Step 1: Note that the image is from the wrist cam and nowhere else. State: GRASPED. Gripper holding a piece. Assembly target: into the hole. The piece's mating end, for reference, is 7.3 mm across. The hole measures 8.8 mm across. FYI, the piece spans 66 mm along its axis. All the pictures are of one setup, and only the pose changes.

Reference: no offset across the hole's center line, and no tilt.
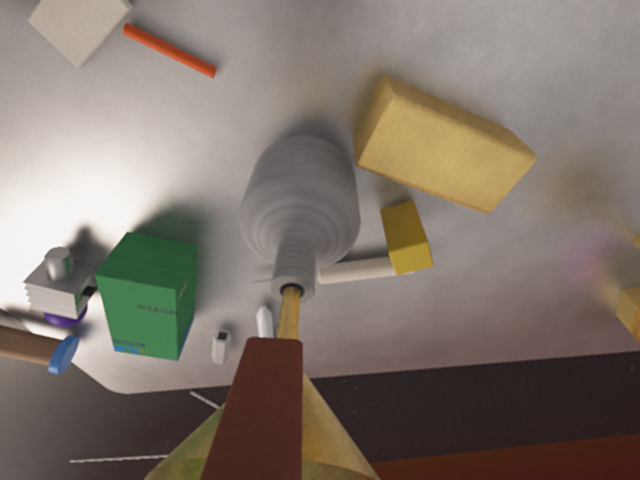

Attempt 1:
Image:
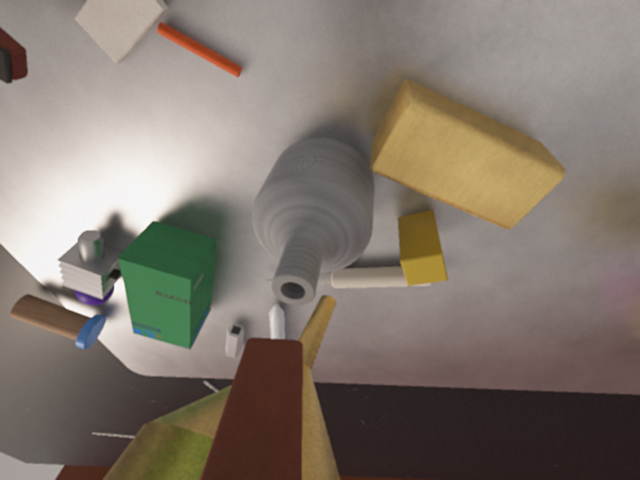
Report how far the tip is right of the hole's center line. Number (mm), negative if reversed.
12.6

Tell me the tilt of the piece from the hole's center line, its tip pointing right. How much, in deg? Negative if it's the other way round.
12

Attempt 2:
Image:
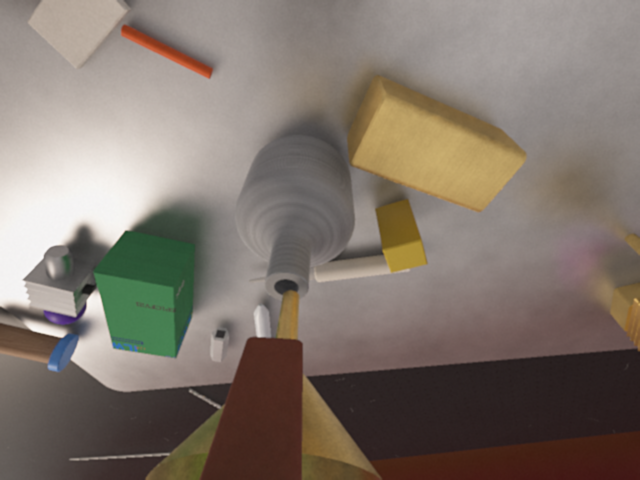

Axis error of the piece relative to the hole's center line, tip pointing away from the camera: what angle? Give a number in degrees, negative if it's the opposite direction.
2

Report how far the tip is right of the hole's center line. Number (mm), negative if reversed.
2.0

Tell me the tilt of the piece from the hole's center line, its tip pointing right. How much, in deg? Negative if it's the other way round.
0

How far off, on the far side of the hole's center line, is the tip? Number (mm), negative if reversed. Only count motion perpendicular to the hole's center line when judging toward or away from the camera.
1.0

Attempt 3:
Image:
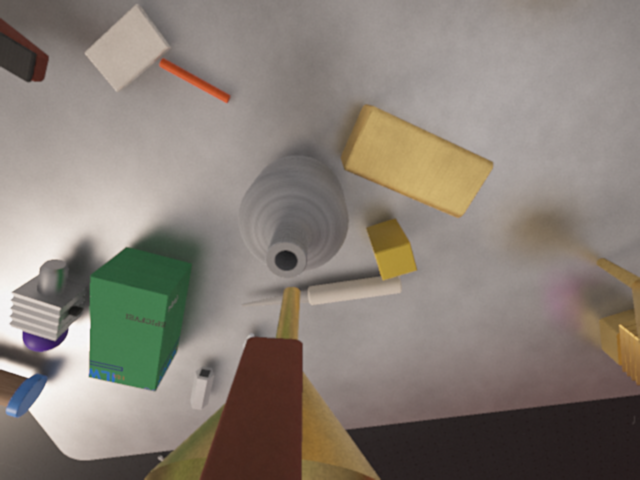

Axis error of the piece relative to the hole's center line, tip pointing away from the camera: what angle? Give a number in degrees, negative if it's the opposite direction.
-16

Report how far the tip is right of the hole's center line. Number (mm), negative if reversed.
3.9

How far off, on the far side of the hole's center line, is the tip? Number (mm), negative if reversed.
4.9

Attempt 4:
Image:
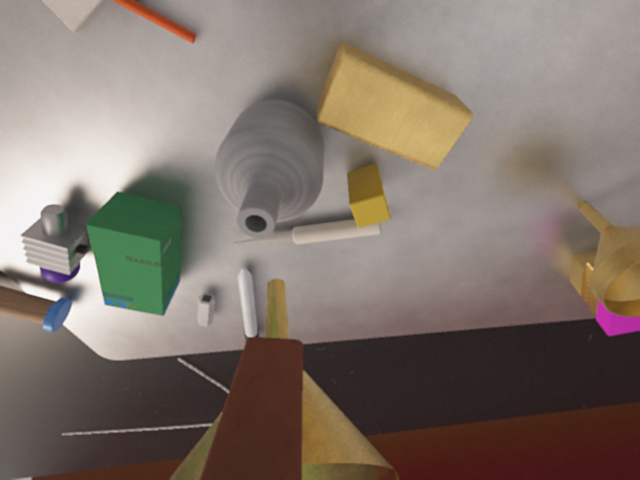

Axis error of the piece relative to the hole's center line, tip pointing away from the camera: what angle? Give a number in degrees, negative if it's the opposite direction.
-2

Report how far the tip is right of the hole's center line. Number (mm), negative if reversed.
11.9

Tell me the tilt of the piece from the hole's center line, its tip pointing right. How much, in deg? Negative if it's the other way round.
-9
